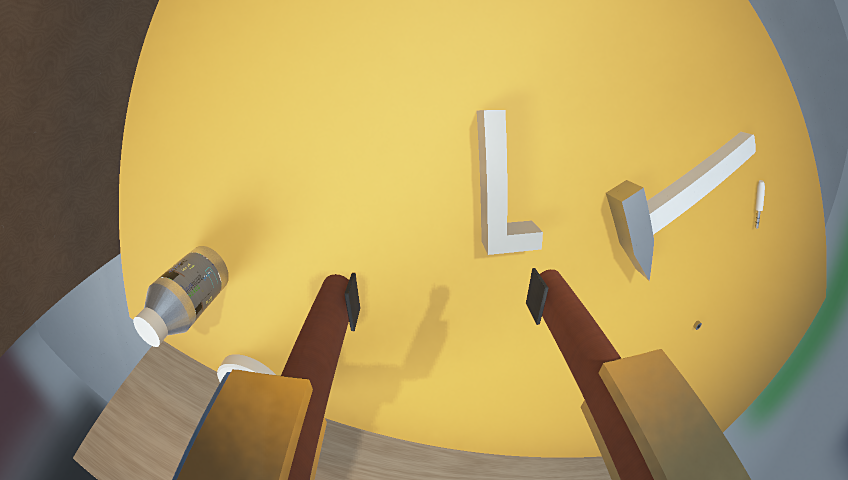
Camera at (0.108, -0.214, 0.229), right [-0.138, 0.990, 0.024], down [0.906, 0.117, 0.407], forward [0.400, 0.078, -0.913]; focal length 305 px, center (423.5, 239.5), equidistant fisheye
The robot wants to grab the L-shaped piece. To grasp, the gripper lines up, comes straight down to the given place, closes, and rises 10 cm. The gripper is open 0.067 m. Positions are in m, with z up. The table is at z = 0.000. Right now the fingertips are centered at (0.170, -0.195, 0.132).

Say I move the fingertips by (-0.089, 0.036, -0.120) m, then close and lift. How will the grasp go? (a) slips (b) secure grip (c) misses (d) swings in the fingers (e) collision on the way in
c

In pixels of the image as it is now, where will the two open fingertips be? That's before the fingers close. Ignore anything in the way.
(452, 87) and (543, 93)

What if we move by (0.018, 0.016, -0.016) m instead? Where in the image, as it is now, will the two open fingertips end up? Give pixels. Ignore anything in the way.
(397, 308) and (537, 302)

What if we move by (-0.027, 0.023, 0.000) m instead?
(427, 233) and (597, 231)

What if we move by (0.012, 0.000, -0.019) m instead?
(364, 288) and (508, 285)

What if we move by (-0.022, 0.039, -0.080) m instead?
(448, 193) and (550, 194)

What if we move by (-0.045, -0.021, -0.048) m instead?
(338, 149) and (478, 146)

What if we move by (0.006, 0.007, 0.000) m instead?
(375, 304) and (539, 298)

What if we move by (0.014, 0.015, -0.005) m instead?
(393, 316) and (544, 309)
